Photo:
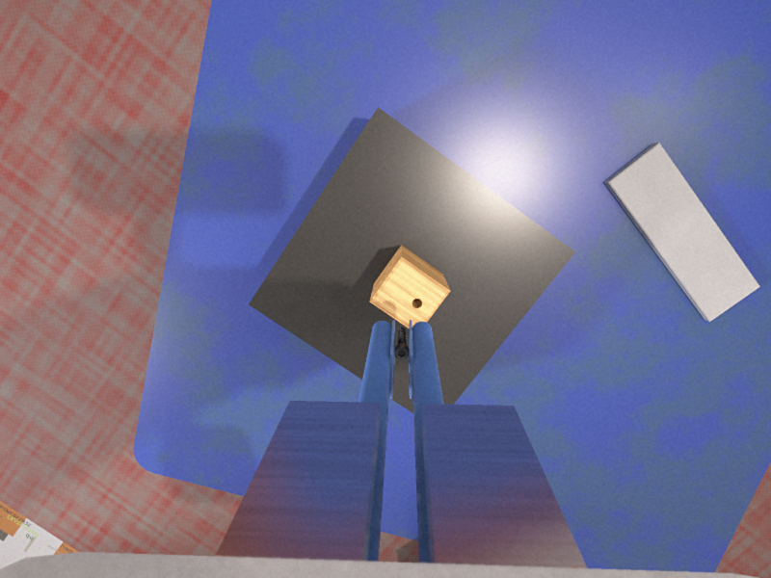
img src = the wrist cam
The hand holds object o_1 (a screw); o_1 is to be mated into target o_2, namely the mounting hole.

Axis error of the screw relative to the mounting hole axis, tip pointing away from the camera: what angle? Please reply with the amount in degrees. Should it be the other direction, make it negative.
-1
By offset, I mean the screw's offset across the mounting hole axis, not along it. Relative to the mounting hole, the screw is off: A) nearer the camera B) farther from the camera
B
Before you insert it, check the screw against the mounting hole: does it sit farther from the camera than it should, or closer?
Farther
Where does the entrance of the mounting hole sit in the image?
(417, 303)
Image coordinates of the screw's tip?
(402, 330)
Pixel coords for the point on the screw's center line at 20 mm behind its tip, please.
(401, 351)
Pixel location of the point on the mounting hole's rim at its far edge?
(417, 308)
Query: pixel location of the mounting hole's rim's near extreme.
(416, 298)
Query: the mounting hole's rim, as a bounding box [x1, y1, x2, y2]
[412, 298, 422, 308]
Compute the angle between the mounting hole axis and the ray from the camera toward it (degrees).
15 degrees
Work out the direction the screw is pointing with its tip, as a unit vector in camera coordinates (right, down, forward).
[0.04, -0.25, 0.97]
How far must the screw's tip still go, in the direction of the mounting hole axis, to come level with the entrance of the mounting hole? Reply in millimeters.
Can't tell exactly from nearly end-on: about 8 to 29 mm. A side view would settle it.
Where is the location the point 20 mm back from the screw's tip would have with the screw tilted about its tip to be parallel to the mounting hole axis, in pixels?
(402, 350)
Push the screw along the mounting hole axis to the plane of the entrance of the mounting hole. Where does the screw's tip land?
(401, 314)
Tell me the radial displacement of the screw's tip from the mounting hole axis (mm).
7.4 mm
